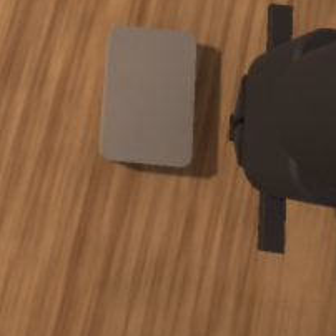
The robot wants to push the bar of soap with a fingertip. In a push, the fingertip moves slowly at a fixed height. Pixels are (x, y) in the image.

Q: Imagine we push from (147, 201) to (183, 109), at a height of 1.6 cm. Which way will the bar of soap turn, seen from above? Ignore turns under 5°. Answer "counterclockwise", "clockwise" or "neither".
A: counterclockwise
